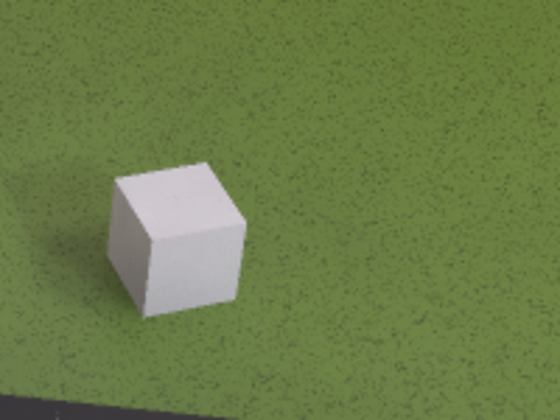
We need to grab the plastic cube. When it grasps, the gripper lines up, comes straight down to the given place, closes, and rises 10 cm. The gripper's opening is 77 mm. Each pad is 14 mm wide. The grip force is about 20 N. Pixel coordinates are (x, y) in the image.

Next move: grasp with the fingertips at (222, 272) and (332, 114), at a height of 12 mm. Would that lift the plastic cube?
No
